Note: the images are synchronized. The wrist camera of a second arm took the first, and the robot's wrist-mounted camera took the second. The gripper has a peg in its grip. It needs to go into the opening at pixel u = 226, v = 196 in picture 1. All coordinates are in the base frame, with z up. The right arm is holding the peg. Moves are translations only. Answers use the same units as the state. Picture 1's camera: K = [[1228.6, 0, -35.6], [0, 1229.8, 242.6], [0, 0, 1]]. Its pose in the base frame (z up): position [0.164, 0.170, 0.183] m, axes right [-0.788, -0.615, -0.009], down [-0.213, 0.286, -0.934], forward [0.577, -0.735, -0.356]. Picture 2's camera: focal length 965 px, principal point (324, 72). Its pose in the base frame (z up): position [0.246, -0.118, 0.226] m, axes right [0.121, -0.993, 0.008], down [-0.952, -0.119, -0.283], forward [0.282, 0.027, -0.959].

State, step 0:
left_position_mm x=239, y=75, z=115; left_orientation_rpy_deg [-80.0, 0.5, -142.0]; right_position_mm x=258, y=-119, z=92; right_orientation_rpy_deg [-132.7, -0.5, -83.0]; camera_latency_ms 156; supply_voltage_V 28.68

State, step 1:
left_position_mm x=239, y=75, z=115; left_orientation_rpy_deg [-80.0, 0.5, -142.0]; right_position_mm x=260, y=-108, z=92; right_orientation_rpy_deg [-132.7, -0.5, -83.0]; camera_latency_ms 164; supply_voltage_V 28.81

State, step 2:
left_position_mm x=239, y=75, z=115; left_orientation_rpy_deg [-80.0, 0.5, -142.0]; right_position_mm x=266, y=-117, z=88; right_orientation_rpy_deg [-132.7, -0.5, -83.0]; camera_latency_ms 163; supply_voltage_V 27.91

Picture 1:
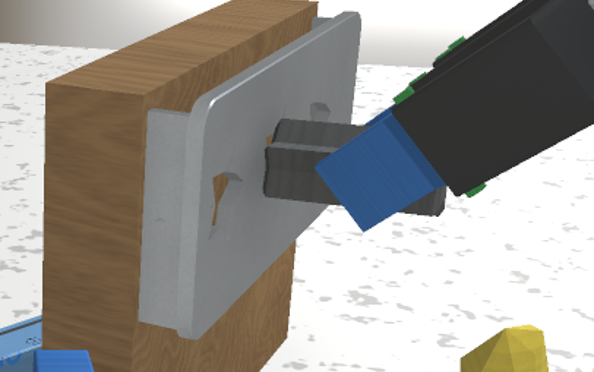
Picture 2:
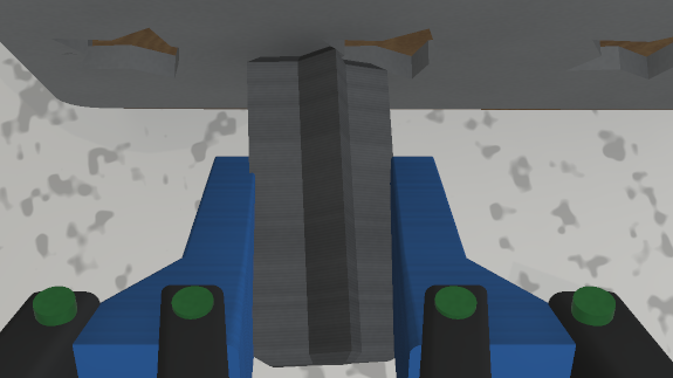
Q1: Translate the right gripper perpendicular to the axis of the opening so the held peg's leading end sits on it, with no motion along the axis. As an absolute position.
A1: x=263, y=-91, z=86
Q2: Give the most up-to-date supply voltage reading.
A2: 27.91 V
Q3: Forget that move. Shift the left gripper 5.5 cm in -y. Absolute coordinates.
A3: x=239, y=20, z=115
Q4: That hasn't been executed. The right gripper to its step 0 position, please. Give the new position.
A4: x=258, y=-119, z=92
